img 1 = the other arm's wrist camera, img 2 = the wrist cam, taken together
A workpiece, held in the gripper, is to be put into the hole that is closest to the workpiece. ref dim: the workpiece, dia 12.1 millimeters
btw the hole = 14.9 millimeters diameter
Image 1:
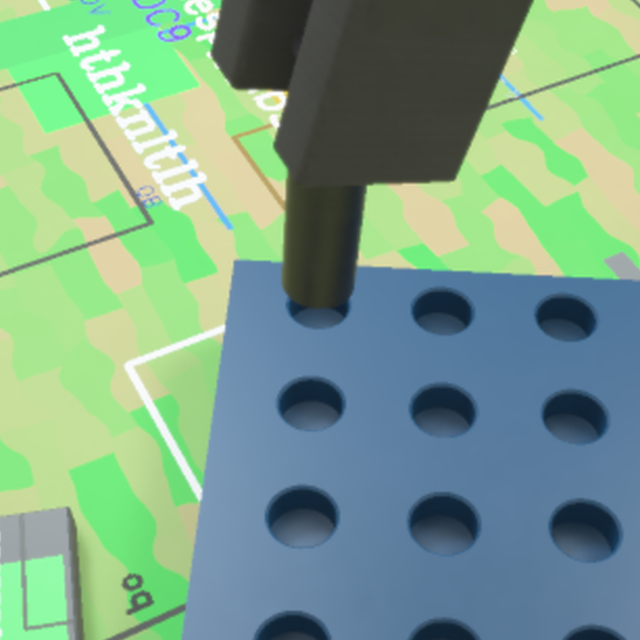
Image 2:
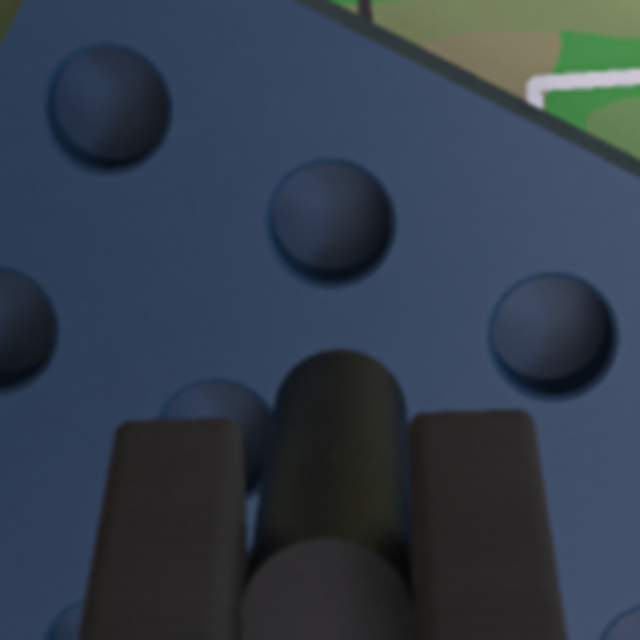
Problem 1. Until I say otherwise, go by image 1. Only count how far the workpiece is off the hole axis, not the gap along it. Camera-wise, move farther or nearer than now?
Nearer

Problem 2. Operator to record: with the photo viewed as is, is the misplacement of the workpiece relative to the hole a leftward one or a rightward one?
Rightward

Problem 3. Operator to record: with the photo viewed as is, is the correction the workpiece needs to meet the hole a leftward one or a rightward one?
Leftward

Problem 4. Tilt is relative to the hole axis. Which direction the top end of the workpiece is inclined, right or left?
It is inclined to the right.

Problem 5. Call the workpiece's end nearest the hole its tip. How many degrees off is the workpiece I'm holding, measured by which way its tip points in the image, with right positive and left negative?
-4°
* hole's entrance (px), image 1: [302, 516]
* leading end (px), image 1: [318, 281]
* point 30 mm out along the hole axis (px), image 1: [300, 434]
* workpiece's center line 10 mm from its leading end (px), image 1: [322, 235]
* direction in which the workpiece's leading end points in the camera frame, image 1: [-0.10, 0.55, 0.83]
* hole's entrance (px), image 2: [330, 223]
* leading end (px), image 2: [340, 414]
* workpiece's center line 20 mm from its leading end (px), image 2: [334, 499]
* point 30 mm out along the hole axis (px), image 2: [325, 275]
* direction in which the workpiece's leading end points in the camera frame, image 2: [0.01, -0.13, 0.99]
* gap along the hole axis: 67.5 mm
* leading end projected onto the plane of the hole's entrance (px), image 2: [347, 261]
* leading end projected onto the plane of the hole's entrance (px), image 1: [318, 501]

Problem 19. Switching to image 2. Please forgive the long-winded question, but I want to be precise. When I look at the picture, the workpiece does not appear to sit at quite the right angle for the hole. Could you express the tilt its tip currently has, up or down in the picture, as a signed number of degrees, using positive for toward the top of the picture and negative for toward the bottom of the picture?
+4°

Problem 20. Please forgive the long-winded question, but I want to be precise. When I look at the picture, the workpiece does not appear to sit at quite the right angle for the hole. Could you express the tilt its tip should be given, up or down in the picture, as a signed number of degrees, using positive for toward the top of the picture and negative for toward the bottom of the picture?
-4°

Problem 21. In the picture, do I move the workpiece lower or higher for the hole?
Move it higher in the picture.

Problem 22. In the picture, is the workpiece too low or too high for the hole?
It's too low in the picture.
